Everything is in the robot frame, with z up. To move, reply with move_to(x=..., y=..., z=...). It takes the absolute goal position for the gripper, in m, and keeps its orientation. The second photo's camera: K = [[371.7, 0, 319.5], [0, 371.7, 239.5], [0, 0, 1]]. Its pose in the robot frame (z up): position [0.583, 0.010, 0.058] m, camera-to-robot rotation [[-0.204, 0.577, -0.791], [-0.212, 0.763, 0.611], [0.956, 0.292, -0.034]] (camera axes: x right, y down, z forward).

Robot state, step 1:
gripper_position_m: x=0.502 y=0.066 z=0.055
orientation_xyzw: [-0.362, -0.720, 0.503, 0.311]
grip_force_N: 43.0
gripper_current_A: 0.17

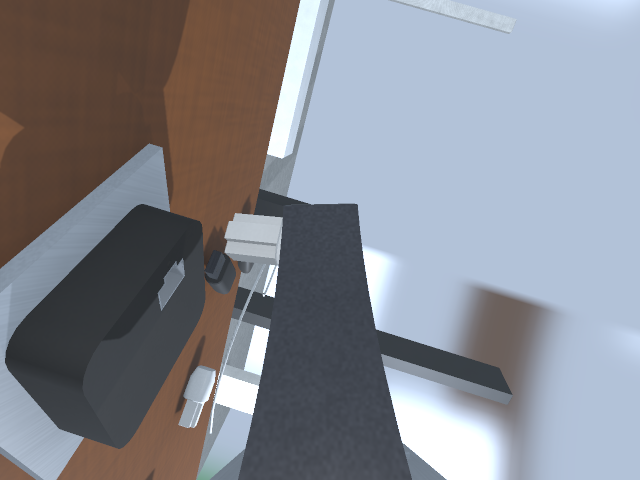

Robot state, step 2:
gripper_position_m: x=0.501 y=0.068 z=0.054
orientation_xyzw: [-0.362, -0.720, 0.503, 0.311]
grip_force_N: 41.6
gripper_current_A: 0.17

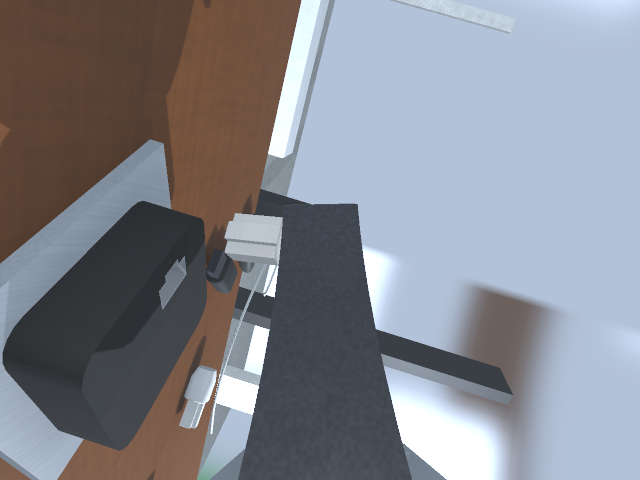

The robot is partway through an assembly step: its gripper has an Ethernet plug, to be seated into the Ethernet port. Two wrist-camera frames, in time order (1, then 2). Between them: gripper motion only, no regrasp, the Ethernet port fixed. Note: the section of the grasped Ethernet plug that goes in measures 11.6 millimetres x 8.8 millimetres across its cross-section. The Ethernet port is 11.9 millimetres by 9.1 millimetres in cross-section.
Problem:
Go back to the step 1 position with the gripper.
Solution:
move_to(x=0.502, y=0.066, z=0.055)

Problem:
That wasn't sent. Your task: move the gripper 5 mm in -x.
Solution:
move_to(x=0.496, y=0.068, z=0.054)
